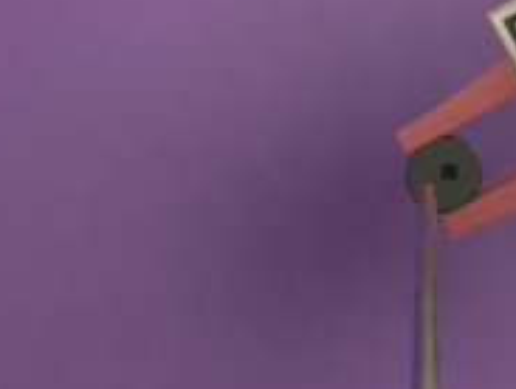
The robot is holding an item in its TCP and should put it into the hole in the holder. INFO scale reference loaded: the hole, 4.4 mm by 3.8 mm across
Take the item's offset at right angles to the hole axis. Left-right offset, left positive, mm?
5 mm
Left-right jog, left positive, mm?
-5 mm
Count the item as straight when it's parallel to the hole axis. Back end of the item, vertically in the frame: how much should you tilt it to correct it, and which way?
21°, up
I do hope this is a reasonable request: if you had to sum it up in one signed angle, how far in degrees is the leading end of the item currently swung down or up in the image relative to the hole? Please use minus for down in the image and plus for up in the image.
+21°
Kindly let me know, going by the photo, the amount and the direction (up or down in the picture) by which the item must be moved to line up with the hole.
Up, 3 mm
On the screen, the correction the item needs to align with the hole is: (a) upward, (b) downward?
(a) upward
